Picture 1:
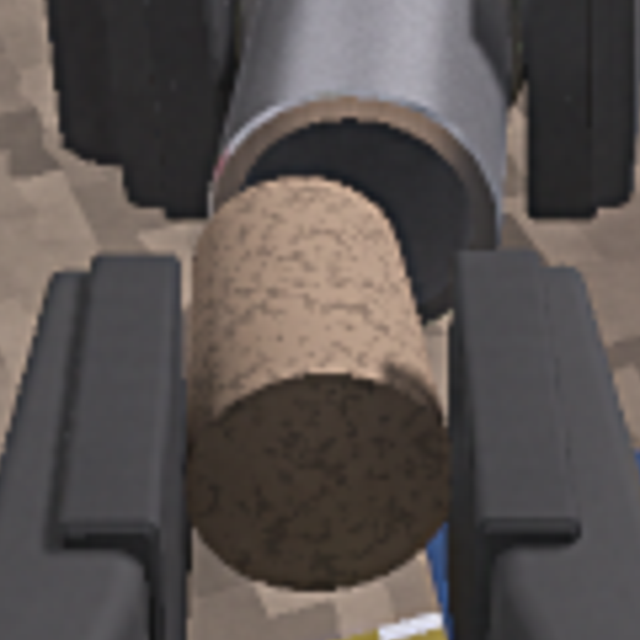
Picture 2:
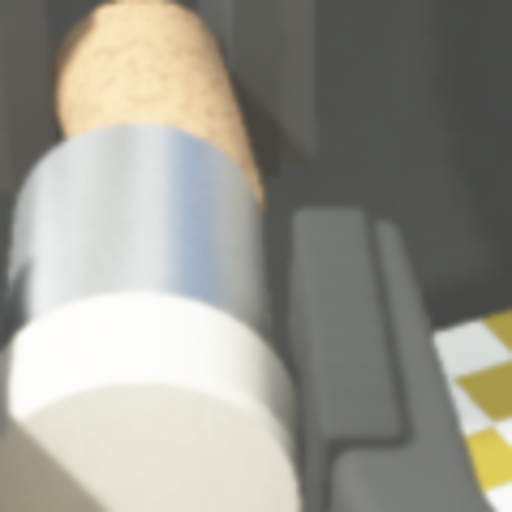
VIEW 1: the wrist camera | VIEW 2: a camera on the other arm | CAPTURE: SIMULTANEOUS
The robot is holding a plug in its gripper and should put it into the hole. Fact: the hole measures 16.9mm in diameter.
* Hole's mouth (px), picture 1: (354, 220)
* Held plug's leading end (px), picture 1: (296, 267)
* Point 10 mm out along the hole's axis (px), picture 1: (342, 299)
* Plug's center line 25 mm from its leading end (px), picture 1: (321, 485)
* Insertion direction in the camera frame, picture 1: [0.09, -0.49, 0.87]
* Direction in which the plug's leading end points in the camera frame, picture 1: [-0.07, -0.48, 0.87]
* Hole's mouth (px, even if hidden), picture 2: (137, 225)
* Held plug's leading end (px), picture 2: (182, 215)
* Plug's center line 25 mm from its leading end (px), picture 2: (136, 75)
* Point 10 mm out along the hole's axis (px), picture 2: (137, 163)
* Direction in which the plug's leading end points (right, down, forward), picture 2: [0.16, 0.48, -0.86]
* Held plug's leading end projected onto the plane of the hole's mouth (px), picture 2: (182, 240)
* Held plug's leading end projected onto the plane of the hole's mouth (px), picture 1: (301, 238)

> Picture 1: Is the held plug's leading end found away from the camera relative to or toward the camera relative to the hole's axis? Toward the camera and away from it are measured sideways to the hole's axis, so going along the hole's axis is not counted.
Away

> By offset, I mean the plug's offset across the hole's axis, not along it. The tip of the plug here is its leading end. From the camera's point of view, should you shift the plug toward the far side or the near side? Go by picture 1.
The near side

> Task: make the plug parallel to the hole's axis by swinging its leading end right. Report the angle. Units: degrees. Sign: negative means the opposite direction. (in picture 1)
9

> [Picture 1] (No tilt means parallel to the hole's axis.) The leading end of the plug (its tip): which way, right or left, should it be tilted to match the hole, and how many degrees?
Right, 9°

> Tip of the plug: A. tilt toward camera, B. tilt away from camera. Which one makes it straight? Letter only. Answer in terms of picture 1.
A

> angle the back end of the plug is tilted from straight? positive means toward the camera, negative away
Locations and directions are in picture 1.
+2°

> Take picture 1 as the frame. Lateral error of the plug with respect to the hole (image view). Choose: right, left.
Left

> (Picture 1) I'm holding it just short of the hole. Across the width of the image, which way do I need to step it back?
To the right.
